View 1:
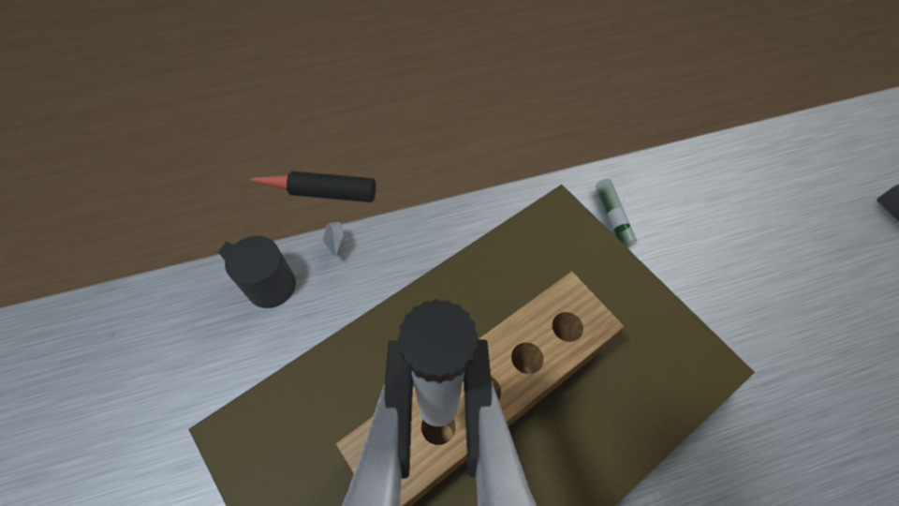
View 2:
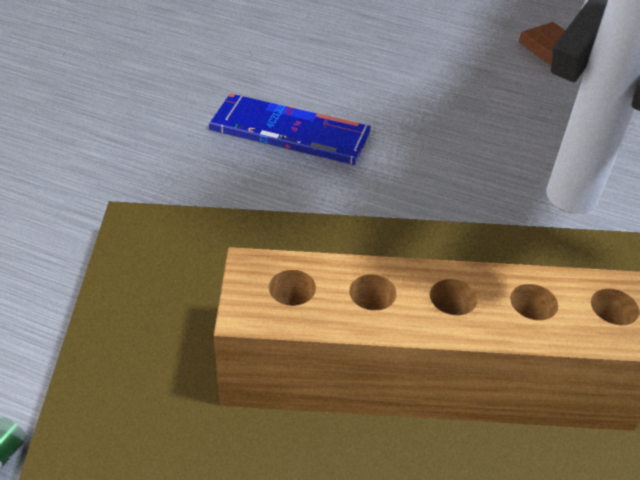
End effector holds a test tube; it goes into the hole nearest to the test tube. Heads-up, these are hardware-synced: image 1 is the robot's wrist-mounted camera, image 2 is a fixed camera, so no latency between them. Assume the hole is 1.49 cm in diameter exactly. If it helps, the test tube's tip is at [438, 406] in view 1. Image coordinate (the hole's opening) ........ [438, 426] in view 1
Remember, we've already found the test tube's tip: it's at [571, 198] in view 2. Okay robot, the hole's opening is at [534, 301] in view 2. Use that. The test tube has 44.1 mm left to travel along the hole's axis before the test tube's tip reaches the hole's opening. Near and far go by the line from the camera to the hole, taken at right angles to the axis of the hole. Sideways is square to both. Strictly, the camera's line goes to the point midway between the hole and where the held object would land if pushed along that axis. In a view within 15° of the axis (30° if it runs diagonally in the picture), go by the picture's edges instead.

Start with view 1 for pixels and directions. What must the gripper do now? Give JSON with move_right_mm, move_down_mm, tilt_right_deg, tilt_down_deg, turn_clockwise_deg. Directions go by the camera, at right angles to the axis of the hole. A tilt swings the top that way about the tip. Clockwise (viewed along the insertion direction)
{"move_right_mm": 0.0, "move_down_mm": -0.1, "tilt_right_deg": 0, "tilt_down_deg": 0, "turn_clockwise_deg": 0}

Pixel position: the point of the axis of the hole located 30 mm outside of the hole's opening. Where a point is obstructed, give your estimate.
[438, 413]

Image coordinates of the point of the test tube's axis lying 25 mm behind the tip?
[438, 389]

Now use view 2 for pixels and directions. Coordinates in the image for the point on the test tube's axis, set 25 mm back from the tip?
[597, 125]

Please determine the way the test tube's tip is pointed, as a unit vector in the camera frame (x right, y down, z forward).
[-0.04, 0.69, 0.72]

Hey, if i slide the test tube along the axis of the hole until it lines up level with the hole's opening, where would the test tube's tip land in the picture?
[534, 301]

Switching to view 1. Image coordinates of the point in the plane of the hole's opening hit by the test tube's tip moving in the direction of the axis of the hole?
[438, 426]
